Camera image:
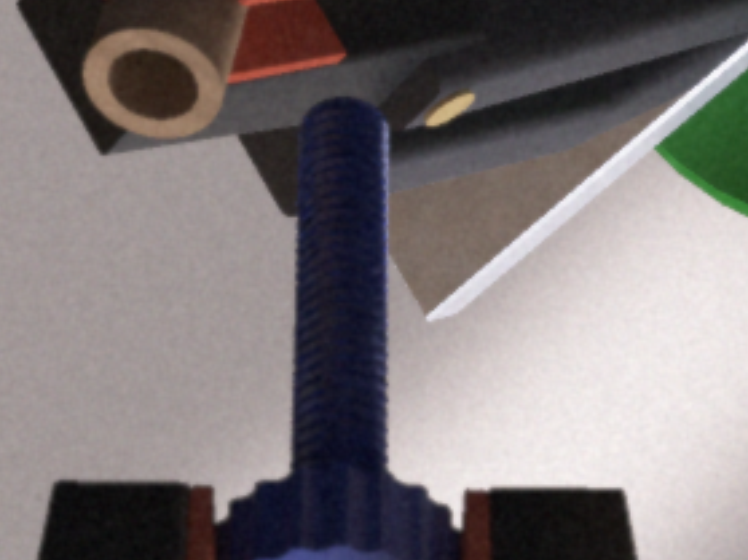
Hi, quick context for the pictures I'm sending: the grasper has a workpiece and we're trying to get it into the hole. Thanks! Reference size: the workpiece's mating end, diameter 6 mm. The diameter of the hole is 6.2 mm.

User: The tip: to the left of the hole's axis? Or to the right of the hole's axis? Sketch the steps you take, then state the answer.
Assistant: Tip at (343, 126), hole at (152, 84)
Gap along the axis ≈ 0.5 mm
Pushed straight in, it lands at (344, 121)
Its miss has a component of 194.9 px right
Scale that way ≈ 15.05 px/mm
Offset = 194.9 / 15.05 = 13.0 mm
Final answer: right

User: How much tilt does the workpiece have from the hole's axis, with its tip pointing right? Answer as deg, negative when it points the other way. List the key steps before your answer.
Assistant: Tip at (343, 126)
30 mm back along its center line: (338, 482)
If it were straight, that would be at (266, 471)
The difference has a component of 73.1 px right
At about 16.95 px/mm, that's 73.1 / 16.95 = 4.3 mm
Its tail end leans asin(4.3 / 30) = 8° that way, so its tip points left
Final answer: -8

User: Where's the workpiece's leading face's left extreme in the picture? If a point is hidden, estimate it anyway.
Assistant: (300, 119)

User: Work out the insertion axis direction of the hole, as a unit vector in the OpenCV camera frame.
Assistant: [0.16, -0.77, 0.62]

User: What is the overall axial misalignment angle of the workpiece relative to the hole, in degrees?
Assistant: 8
